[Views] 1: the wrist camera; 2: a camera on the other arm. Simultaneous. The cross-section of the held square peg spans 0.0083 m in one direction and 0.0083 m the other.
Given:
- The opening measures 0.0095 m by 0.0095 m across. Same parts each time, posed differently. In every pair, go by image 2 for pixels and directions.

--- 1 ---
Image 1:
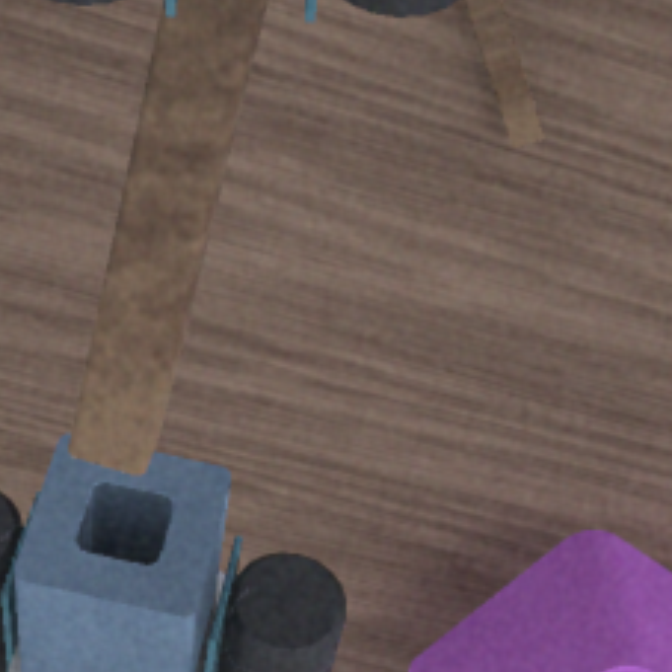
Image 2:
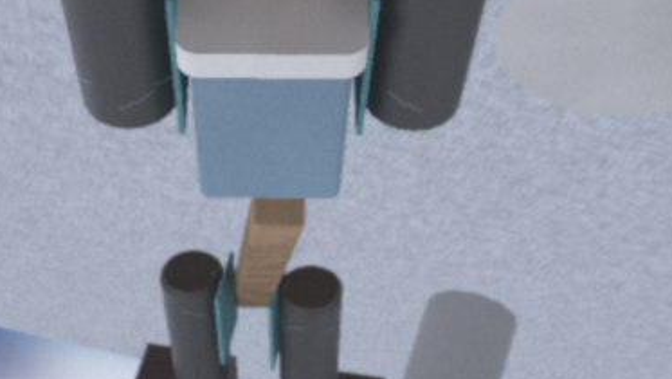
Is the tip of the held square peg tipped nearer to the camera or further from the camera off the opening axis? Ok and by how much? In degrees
22° nearer

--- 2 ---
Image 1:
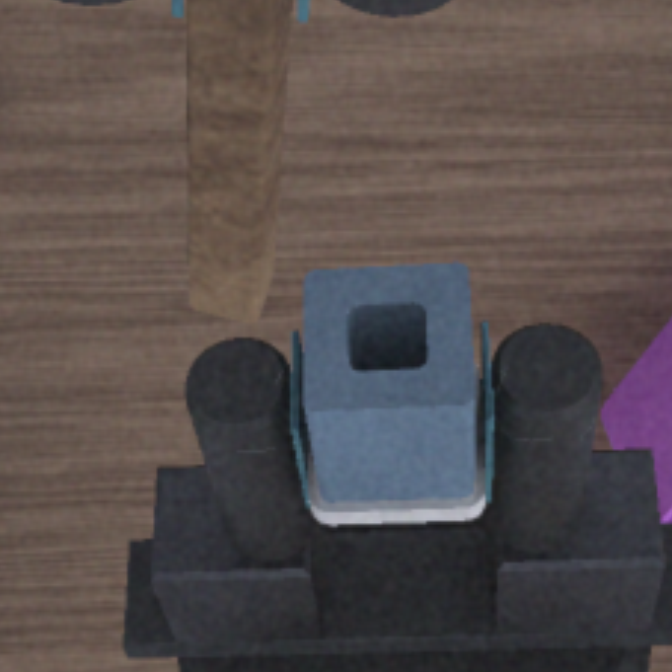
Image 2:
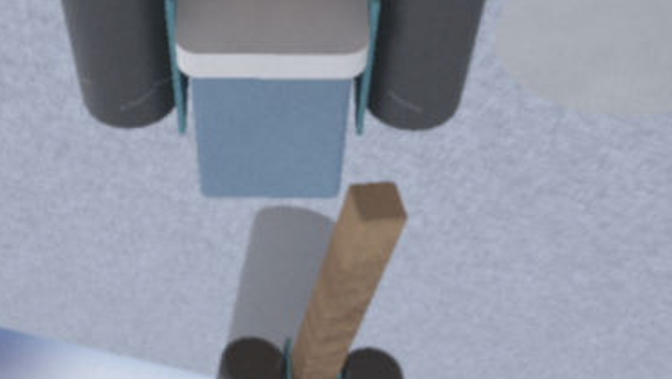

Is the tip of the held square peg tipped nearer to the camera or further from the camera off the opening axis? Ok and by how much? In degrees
1° further

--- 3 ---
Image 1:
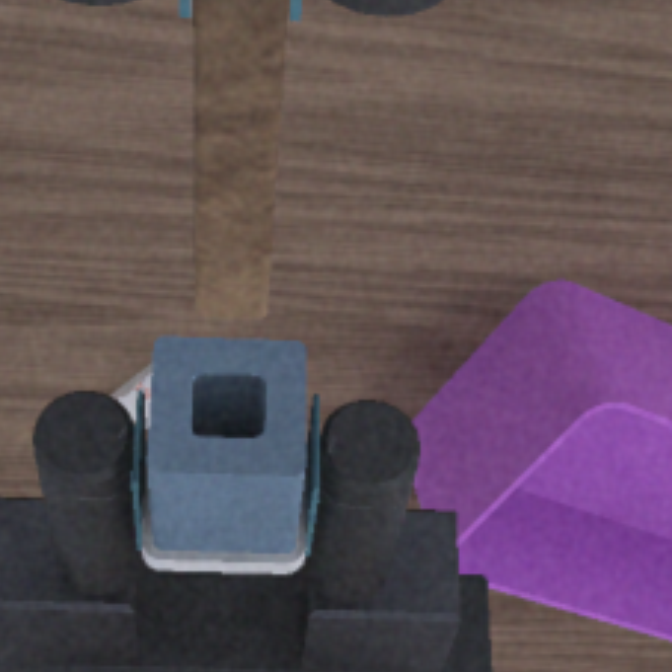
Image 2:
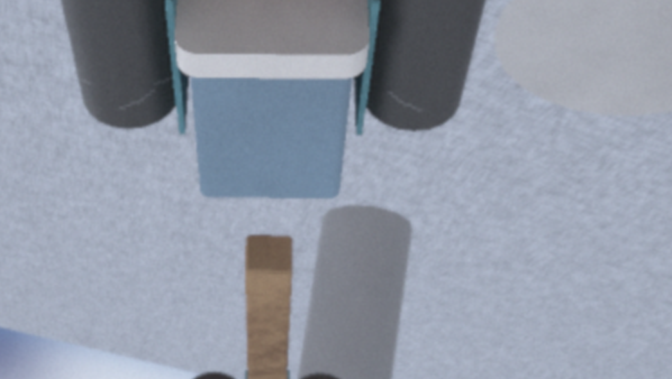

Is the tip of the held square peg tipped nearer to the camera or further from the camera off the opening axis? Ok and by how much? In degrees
0°

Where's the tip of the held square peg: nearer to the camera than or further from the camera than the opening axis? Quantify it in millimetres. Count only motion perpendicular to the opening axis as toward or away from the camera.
0 mm
